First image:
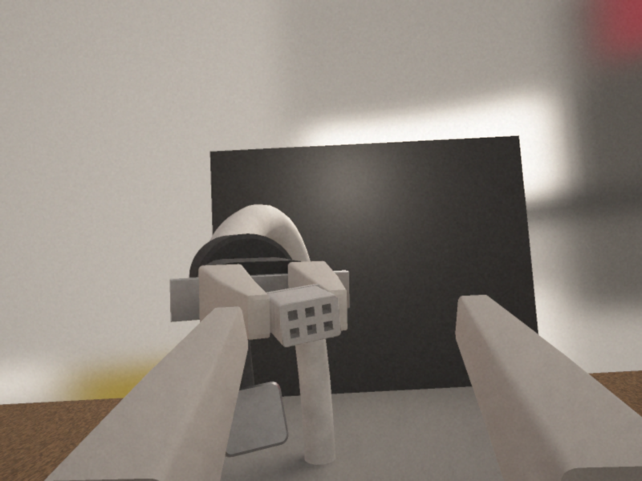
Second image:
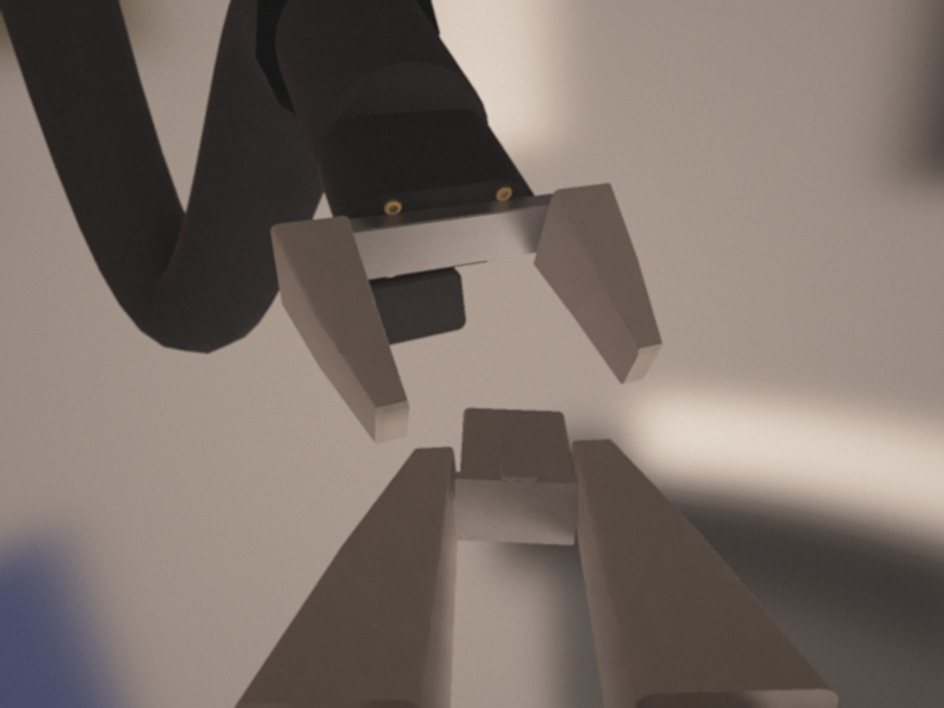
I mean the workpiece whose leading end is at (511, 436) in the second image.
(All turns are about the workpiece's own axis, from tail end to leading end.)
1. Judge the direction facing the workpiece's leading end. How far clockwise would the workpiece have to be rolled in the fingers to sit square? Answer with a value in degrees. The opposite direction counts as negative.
6.3
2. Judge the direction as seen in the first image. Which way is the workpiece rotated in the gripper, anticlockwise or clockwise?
anticlockwise
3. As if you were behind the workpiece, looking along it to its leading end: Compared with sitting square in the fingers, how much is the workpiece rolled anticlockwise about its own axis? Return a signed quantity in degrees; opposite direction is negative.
-6.3
